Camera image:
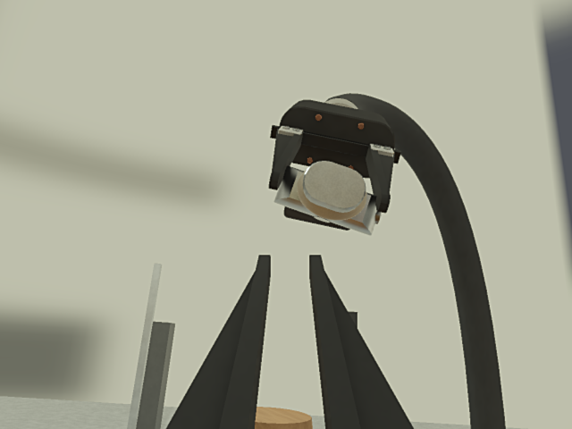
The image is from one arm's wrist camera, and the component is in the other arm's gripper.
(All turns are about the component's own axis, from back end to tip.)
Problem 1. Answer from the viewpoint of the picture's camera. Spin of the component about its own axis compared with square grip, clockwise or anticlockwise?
Clockwise
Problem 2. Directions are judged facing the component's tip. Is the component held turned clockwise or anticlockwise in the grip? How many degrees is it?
Clockwise, 7°
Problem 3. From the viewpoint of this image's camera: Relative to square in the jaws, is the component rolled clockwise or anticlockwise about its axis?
Clockwise
